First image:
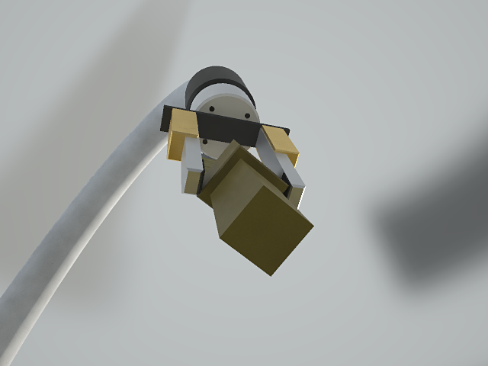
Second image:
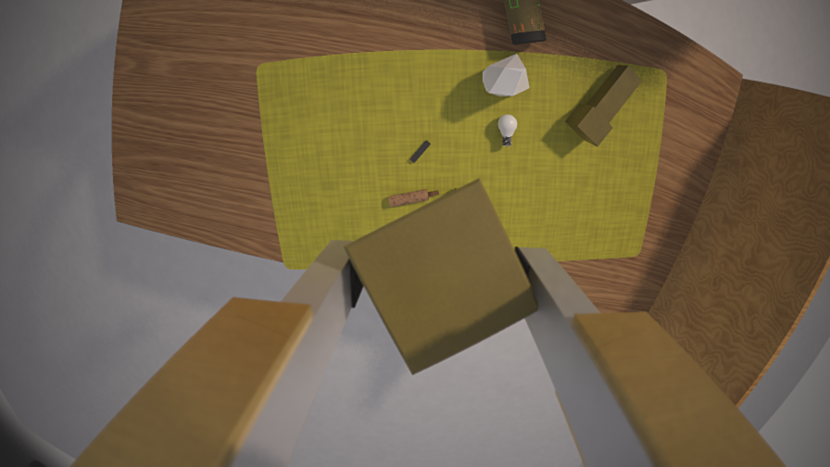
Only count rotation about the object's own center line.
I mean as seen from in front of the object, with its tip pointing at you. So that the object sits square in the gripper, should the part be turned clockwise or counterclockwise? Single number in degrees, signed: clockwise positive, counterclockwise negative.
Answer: -29
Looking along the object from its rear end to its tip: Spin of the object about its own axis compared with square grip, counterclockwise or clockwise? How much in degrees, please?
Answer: 29° counterclockwise
